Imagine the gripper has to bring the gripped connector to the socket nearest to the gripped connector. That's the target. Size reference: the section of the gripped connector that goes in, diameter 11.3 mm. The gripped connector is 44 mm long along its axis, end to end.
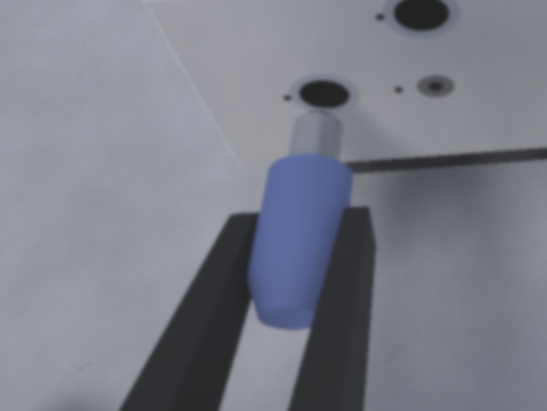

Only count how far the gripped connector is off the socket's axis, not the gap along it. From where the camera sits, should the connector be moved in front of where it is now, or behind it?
behind

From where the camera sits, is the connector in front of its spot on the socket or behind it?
in front

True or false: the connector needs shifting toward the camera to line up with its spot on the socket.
False
